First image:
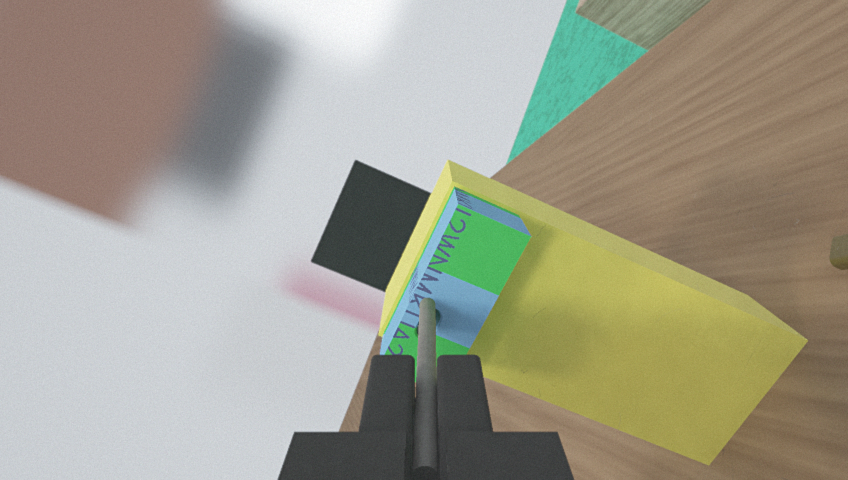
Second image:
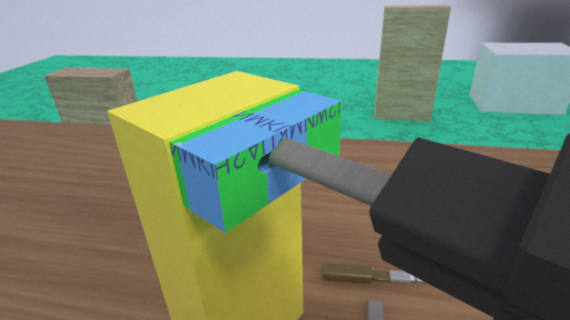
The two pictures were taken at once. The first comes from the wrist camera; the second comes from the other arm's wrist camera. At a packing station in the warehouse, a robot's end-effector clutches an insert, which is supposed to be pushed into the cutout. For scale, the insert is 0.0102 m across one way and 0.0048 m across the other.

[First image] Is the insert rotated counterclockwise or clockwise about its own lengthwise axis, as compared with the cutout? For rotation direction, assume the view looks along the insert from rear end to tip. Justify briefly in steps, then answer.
Across its tip, its midline runs from [419, 312] to [435, 312]
Matched to the cutout, that would run from [420, 309] to [434, 315]
So it's rolled about 24° counterclockwise
Answer: Counterclockwise

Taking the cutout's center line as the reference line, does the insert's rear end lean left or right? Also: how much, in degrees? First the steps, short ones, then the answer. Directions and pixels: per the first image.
Tip at [427, 312]
50 mm back along its center line: [425, 416]
If it were straight, that would be at [428, 417]
The difference has a component of 2.4 px left
At about 4.55 px/mm, that's 2.4 / 4.55 = 0.5 mm
Its rear end leans asin(0.5 / 50) = 1° that way, so its tip points right
Answer: Left, 1°

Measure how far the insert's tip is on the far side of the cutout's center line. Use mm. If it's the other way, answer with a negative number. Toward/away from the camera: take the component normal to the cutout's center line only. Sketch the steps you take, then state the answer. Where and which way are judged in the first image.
The first image: tip at [427, 312], cutout at [428, 324]
The second image: tip at [279, 150], cutout at [270, 161]
Let g be the gap along the axis, d the offset away from the first image's camera, and s the offset to the right in the first image
s ≈ -0.2 mm
In the first image it looks -3.7 mm out along the axis: 0.48 g + 0.88 d = -3.7
In the second image it looks 1.2 mm out along the axis: 0.78 g - 0.27 d + 0.56 s = 1.2
Solving: g = 0.2 mm, d = -4.3 mm
Answer: -4.3
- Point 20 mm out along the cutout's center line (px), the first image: [428, 359]
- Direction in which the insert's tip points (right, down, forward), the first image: [0.01, -0.34, 0.94]
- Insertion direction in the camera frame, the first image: [0.00, -0.34, 0.94]
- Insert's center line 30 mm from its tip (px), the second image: [361, 182]
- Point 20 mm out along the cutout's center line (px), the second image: [322, 182]
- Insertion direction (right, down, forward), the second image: [-0.74, -0.31, 0.59]
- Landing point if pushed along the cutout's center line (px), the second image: [278, 150]
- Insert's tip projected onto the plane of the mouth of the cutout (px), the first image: [427, 312]

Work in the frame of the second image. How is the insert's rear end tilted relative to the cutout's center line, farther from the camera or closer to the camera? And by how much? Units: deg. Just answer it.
Closer, 1°

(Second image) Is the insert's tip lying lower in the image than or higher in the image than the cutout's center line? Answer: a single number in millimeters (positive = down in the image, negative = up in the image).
-4.0
